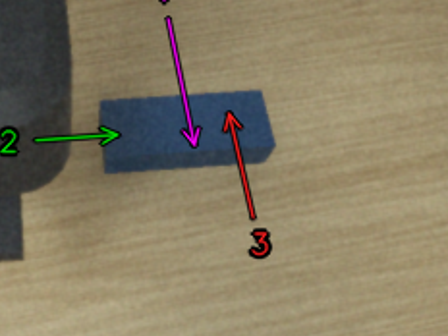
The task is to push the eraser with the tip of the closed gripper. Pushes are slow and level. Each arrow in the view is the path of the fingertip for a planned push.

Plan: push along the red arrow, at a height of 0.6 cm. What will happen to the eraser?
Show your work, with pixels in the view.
The push goes from (253, 217) to (229, 114).
In the view, it goes mostly up.
The center of mass is at (182, 131).
The push's line passes right of the center of mass.
Pushing up, right of the center of mass, turns it counterclockwise.
Answer: It slides, and turns counterclockwise by about 45° (seen from above).
